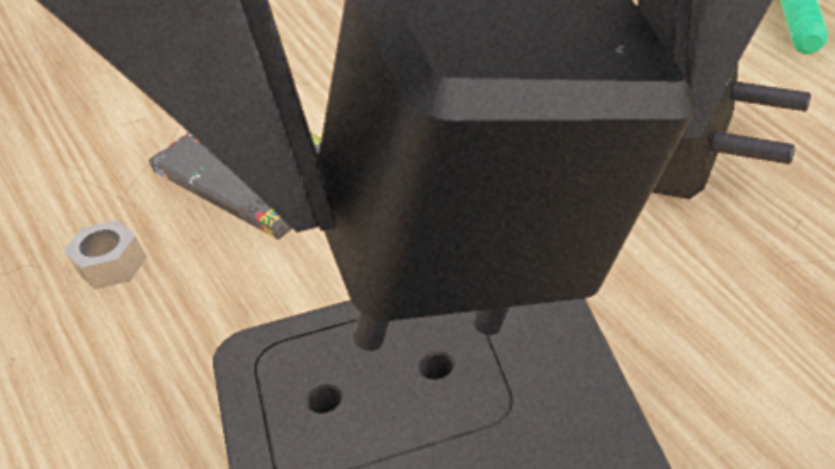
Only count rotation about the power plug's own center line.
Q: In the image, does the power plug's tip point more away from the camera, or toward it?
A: Away

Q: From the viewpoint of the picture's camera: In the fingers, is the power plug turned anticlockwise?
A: Yes
